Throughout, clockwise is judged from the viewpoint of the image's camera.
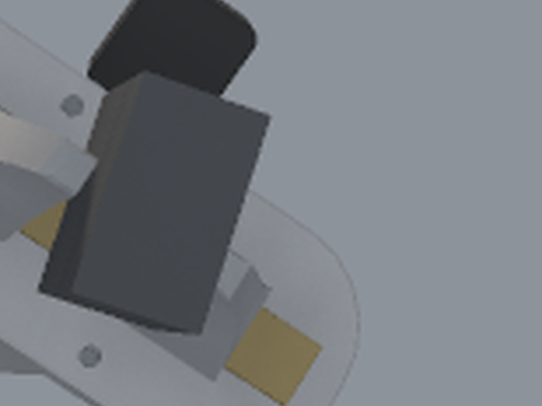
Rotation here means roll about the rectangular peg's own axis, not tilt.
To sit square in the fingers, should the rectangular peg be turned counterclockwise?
No
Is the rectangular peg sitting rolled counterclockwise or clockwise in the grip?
Counterclockwise
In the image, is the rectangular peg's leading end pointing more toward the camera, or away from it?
Toward
